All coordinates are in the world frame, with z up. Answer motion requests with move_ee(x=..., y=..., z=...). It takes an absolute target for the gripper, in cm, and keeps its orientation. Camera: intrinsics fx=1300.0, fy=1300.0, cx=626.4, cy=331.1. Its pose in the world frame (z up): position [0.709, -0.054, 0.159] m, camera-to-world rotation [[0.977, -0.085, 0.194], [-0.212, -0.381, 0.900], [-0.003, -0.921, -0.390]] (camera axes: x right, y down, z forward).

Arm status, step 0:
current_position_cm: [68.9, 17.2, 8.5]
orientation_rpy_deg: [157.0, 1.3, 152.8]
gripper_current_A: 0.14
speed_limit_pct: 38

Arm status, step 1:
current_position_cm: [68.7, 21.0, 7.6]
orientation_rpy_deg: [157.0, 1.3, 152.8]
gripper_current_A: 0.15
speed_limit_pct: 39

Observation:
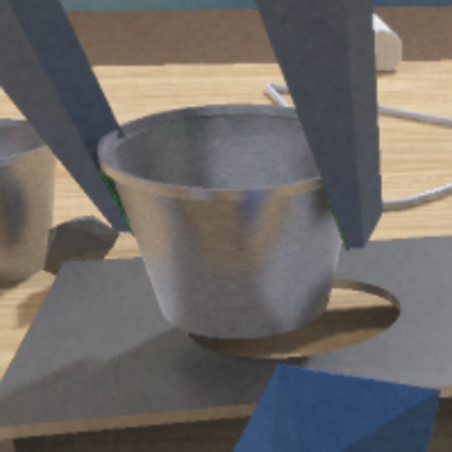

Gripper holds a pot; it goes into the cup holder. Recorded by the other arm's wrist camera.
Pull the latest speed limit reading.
39%
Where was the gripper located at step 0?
[68.9, 17.2, 8.5]
